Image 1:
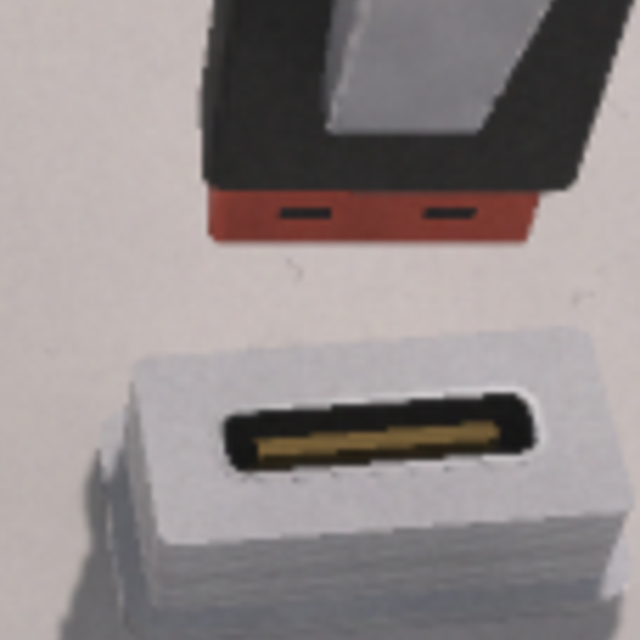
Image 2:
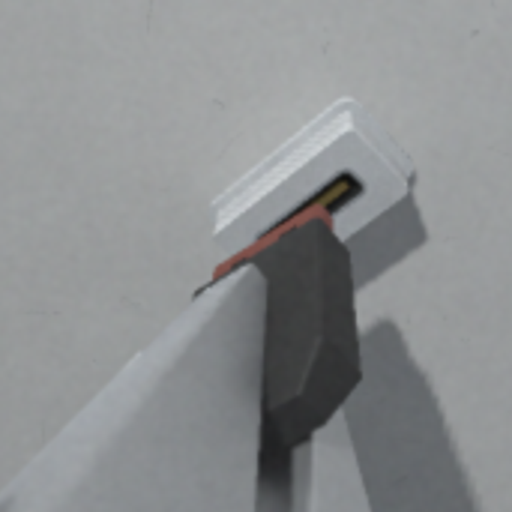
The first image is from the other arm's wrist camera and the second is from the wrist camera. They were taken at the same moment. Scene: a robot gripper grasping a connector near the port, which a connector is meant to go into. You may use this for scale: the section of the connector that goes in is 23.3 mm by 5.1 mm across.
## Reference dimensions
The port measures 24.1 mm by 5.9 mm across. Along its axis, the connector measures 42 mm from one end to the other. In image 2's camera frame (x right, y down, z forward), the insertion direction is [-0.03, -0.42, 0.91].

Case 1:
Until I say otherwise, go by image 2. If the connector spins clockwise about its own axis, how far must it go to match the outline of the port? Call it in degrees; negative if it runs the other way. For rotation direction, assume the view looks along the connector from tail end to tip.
-6
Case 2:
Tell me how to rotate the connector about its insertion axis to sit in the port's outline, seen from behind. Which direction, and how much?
Counterclockwise, 6 degrees
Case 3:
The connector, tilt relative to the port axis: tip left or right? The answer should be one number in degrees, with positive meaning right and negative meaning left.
0
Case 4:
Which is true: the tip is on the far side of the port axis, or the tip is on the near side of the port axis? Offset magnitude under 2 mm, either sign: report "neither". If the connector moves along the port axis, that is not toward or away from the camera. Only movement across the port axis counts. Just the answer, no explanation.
Near side
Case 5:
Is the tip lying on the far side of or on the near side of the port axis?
Near side
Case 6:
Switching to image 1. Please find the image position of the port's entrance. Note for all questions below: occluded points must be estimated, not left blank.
[378, 433]
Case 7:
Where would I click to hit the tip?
[366, 220]
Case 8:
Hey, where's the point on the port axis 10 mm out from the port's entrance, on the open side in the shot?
[400, 349]
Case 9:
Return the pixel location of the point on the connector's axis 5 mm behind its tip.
[377, 172]
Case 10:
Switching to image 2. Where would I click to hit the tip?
[272, 245]
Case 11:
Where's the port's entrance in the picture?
[309, 214]
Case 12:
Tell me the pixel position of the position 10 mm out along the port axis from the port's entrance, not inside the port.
[309, 243]
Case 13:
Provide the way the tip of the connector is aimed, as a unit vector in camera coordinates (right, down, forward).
[-0.03, -0.42, 0.91]
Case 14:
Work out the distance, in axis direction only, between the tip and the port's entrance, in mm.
16.1 mm
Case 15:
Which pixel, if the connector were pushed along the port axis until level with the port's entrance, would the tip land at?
[275, 198]
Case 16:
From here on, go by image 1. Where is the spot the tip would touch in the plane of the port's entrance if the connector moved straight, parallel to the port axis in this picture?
[334, 362]
